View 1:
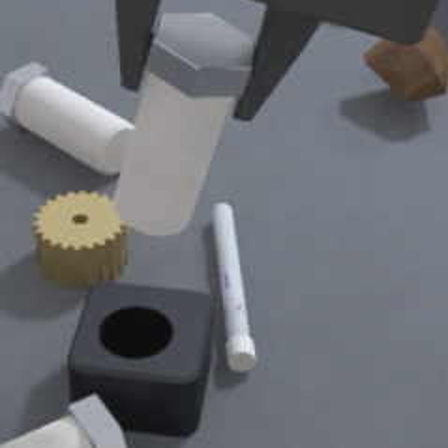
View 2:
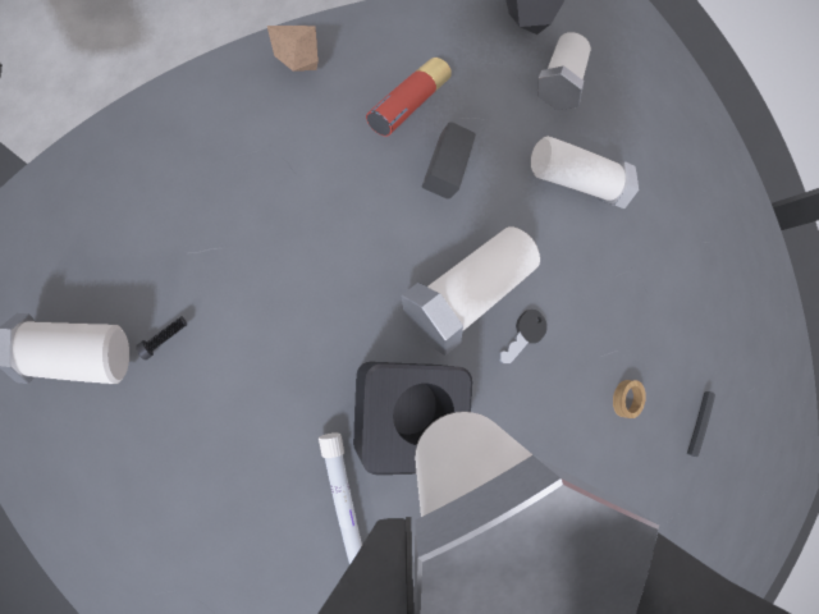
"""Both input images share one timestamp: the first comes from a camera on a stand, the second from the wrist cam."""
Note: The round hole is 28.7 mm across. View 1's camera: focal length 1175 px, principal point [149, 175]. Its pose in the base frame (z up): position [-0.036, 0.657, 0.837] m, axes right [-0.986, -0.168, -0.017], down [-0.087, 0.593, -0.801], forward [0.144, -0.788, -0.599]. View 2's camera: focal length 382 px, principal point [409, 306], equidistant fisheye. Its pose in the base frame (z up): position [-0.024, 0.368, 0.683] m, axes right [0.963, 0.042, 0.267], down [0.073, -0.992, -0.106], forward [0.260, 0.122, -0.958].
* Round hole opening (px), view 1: [135, 332]
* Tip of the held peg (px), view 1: [150, 212]
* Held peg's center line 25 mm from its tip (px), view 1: [167, 158]
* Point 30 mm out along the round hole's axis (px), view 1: [133, 273]
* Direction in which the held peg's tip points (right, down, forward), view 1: [-0.24, 0.77, 0.60]
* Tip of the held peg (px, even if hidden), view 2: [461, 455]
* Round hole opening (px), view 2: [424, 415]
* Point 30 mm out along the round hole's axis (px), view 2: [449, 427]
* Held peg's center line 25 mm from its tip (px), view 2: [476, 484]
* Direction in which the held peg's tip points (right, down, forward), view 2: [-0.01, 0.10, 1.00]
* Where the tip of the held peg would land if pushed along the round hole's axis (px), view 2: [411, 422]
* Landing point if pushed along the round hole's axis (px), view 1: [152, 327]

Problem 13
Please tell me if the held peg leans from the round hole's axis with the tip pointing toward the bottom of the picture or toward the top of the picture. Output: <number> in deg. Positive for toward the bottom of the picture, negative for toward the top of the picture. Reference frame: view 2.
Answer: -1

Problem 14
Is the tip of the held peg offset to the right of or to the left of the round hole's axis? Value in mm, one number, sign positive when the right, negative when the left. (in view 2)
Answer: -6.2

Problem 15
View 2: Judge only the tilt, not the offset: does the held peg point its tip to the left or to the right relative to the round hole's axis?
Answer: Right

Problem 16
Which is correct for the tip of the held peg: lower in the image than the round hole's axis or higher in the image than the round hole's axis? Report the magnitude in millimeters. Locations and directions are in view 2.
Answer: 3.2 mm lower

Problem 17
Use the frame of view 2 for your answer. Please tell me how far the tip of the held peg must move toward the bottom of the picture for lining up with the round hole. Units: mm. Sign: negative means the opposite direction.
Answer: -3.2
